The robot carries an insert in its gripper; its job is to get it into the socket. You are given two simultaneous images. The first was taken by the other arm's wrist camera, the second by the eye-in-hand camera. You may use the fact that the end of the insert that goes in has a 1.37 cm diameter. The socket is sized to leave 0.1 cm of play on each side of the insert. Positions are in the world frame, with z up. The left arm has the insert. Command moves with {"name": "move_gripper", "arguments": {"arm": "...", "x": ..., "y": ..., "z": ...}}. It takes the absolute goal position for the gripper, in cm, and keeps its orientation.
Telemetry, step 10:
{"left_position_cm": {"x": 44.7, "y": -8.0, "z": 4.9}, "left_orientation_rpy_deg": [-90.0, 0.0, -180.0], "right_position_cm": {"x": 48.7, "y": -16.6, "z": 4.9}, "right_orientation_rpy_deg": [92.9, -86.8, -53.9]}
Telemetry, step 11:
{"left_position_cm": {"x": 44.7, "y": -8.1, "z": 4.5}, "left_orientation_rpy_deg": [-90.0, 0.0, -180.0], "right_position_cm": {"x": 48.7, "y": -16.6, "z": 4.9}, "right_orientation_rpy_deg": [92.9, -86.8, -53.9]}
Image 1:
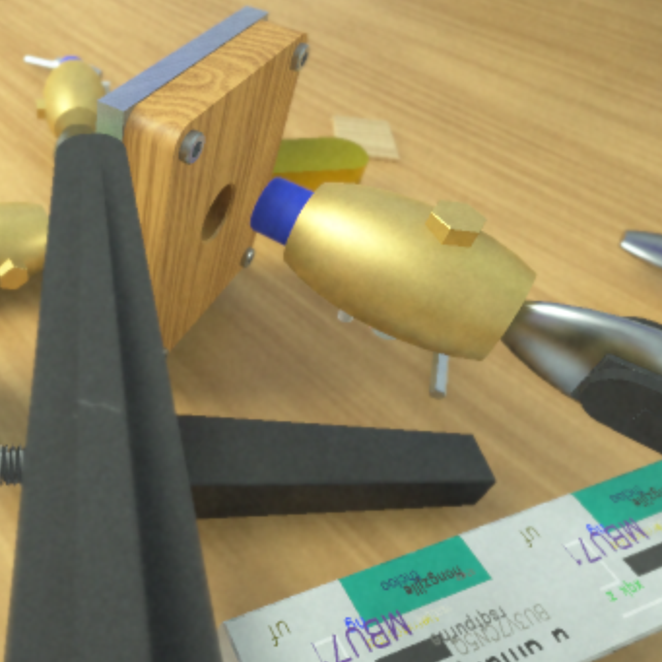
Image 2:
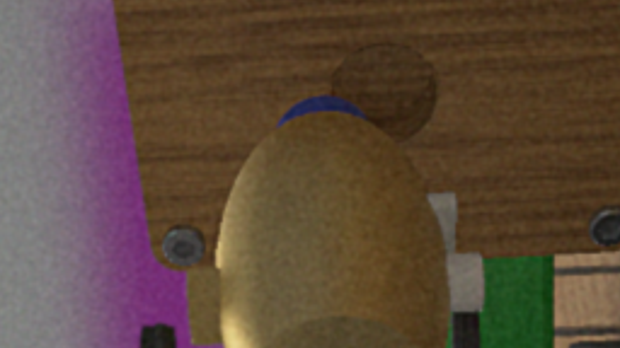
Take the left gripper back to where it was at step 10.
{"name": "move_gripper", "arguments": {"arm": "left", "x": 44.7, "y": -8.0, "z": 4.9}}
